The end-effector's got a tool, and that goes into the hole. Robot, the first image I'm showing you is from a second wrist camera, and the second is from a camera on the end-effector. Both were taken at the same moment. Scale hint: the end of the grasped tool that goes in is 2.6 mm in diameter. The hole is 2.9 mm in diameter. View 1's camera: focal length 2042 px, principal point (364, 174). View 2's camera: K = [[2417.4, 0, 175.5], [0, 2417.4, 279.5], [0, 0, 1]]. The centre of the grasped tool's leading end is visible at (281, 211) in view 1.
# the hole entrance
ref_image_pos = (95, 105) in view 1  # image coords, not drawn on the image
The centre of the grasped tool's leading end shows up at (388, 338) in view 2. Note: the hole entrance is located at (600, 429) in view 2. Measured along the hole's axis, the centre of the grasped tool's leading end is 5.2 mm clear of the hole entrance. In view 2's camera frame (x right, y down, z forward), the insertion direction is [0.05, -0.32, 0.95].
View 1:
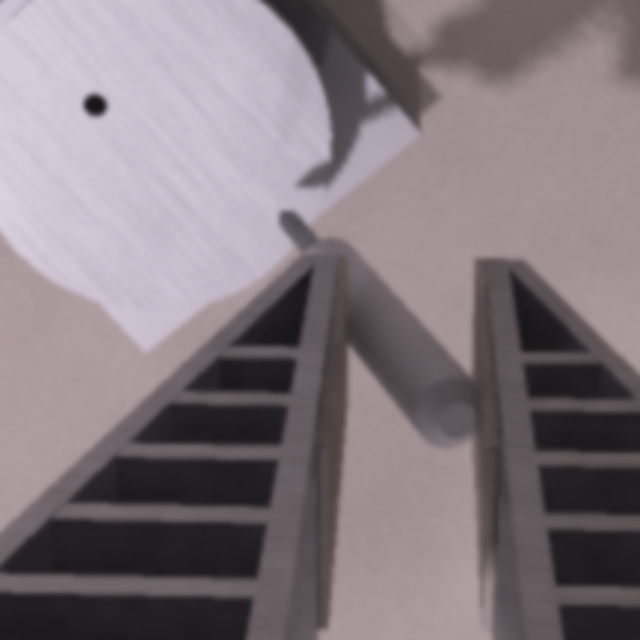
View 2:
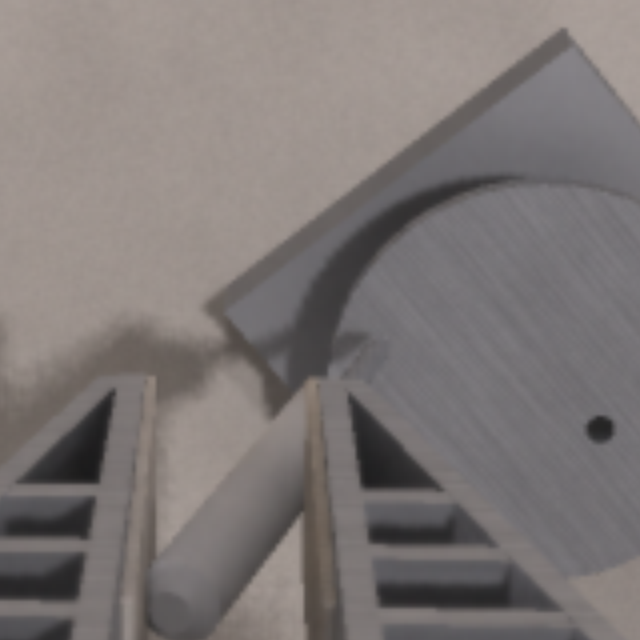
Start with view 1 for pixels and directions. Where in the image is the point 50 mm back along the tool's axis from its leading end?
(413, 368)
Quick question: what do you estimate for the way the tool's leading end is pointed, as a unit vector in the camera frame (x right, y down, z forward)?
[-0.29, -0.28, 0.92]
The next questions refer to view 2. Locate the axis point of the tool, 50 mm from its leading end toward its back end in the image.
(224, 544)
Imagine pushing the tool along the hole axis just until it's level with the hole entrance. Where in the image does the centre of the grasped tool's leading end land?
(386, 320)
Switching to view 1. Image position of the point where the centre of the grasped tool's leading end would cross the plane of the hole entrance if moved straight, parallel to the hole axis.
(283, 197)
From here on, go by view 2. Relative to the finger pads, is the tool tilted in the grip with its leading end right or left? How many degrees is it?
Right, 18.3°
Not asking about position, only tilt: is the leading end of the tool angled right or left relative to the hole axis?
Right
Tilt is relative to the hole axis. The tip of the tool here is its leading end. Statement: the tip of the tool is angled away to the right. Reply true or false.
true
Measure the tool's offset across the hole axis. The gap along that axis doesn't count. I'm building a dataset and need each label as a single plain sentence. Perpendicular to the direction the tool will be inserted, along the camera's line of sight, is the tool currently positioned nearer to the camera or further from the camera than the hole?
It is positioned nearer to the camera.
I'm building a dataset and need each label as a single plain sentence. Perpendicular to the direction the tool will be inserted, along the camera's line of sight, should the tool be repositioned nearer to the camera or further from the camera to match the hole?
It should be repositioned further from the camera.
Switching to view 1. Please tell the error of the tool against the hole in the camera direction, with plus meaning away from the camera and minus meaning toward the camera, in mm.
+4 mm
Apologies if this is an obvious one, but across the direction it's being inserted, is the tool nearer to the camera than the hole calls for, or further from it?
further
